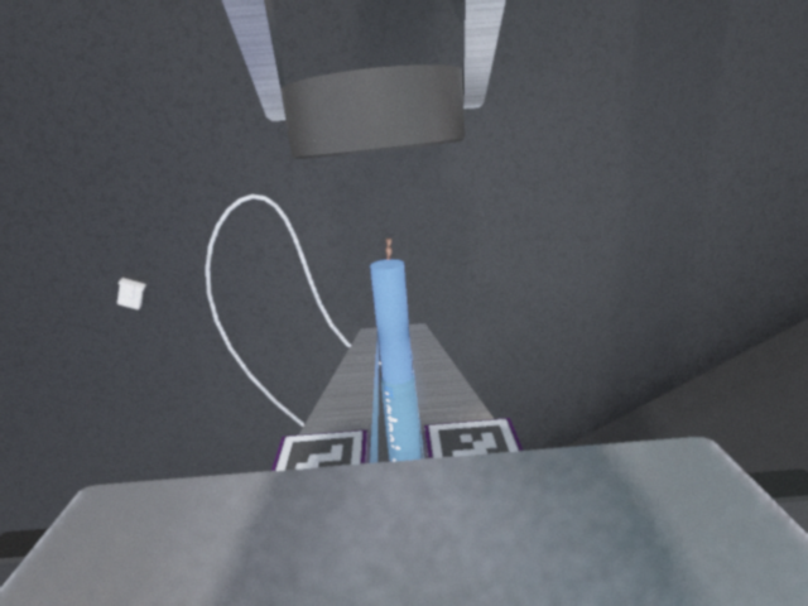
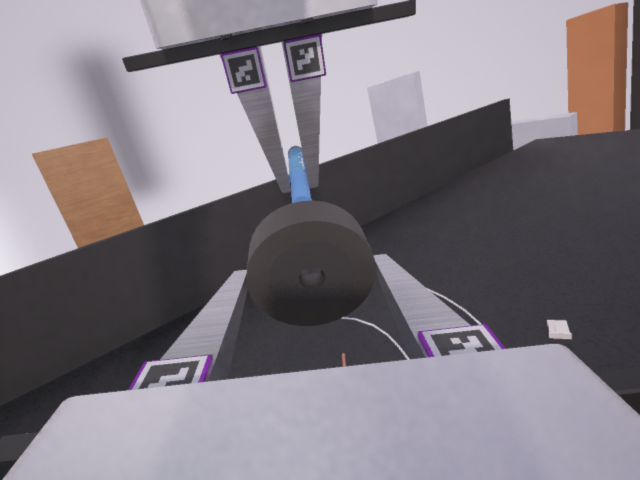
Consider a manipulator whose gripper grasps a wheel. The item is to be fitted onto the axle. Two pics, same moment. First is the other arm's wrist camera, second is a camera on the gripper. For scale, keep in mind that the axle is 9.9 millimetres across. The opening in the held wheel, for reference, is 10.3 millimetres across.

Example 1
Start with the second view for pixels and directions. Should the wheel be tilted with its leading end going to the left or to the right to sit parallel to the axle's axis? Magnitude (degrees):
1° right
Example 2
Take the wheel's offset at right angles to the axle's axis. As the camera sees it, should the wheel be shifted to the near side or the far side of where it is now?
the near side
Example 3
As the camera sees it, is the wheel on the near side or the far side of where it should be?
the far side
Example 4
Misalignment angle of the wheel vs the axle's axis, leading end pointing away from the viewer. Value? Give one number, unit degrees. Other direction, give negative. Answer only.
-1
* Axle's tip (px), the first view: (387, 264)
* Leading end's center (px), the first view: (378, 149)
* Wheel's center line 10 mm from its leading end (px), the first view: (374, 112)
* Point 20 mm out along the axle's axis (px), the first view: (380, 197)
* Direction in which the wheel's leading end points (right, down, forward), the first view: [0.10, 0.94, 0.34]
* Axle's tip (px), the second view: (302, 205)
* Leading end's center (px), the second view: (308, 253)
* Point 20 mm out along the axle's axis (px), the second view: (304, 223)
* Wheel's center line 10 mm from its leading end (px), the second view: (310, 266)
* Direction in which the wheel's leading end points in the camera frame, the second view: [-0.10, -0.50, 0.86]
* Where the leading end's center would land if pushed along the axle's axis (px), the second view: (303, 218)
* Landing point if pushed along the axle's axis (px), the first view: (388, 257)
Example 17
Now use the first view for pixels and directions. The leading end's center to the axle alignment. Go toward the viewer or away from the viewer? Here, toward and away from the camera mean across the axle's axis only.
Toward
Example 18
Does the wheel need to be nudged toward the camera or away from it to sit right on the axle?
Toward it
